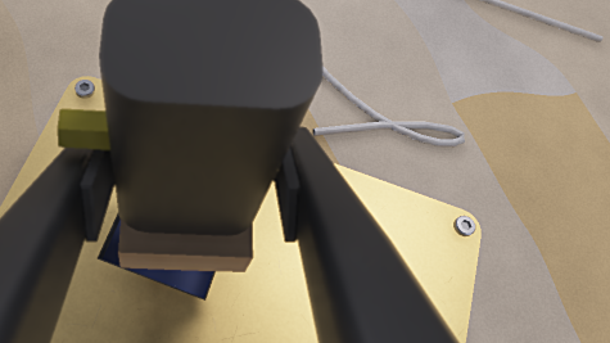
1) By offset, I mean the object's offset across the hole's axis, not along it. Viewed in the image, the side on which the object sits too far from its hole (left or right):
Right
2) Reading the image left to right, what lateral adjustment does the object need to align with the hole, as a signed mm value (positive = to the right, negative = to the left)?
-2.8 mm
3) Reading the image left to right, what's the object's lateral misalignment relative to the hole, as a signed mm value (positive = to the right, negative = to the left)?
+2.8 mm
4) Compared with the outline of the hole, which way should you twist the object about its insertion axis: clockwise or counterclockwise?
Twist it clockwise.
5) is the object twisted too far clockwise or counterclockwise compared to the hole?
counterclockwise
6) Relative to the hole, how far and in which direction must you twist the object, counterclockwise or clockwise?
Twist it 19° clockwise.
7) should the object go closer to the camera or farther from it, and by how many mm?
farther from the camera, 2.1 mm
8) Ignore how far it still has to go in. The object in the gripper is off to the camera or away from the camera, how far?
To the camera, 2.1 mm.
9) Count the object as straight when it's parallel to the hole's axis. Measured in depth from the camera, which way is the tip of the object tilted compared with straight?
Away from the camera
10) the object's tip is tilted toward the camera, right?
no
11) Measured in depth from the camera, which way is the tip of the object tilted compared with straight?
Away from the camera
